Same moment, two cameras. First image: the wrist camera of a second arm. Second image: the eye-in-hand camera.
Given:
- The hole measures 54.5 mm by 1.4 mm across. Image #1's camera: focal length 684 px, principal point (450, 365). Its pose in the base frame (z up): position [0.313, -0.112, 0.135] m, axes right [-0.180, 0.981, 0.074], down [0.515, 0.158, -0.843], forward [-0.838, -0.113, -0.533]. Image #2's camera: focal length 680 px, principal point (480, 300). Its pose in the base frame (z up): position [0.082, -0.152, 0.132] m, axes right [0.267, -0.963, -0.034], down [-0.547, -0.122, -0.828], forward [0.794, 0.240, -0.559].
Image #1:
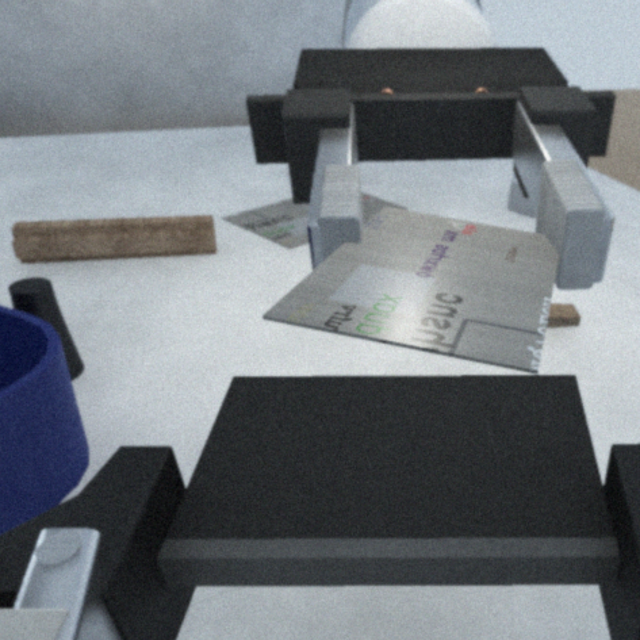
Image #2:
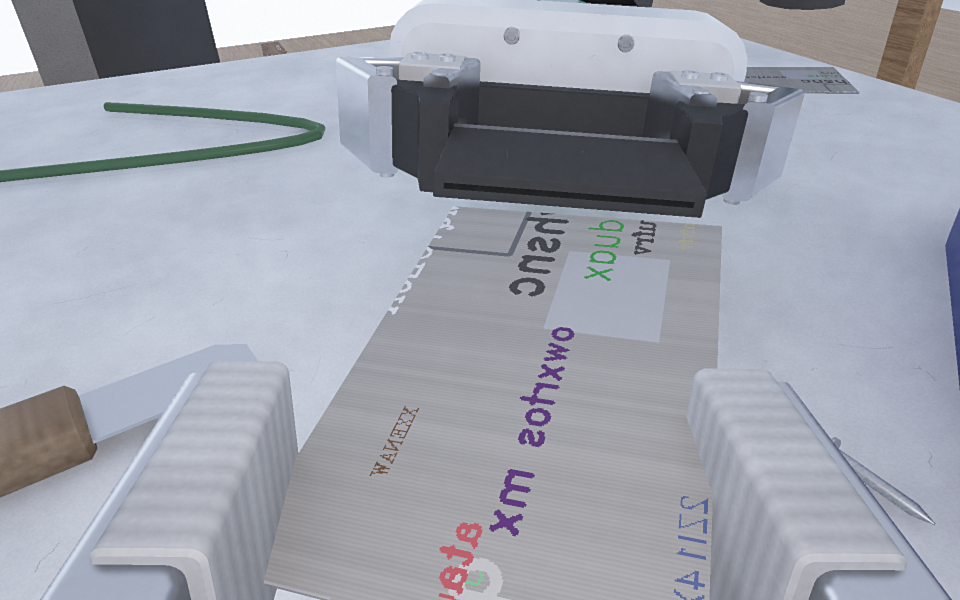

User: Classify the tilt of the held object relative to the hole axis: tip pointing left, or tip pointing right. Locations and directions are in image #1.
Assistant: Left
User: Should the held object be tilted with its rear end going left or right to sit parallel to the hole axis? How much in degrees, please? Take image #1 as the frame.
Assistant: 12° left
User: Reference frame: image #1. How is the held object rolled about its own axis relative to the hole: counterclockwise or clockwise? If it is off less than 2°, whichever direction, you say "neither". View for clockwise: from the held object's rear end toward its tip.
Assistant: Counterclockwise
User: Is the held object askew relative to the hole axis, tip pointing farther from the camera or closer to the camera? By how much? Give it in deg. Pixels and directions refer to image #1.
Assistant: 8° closer
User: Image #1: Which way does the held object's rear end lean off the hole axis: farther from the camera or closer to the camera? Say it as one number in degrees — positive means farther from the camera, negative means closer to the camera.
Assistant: 8
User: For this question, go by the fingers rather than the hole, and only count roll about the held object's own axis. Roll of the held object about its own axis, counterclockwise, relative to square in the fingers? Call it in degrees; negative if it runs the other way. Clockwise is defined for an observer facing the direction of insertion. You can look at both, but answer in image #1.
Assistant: 7
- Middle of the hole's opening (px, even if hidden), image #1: (405, 387)
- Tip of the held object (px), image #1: (396, 344)
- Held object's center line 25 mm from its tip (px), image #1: (426, 296)
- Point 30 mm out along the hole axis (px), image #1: (412, 298)
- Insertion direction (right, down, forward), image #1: [0.00, 0.59, -0.80]
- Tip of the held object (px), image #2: (580, 216)
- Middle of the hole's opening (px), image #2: (567, 195)
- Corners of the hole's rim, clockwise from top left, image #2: (447, 182), (690, 201), (689, 207), (447, 188)
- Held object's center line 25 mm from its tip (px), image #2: (555, 290)
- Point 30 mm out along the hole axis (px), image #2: (572, 256)
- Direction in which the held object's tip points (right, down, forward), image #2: [0.28, -0.60, 0.75]
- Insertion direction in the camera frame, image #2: [0.08, -0.50, 0.86]
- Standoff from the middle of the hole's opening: 12.5 mm
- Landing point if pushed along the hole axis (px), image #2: (577, 194)
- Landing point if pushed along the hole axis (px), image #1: (392, 385)
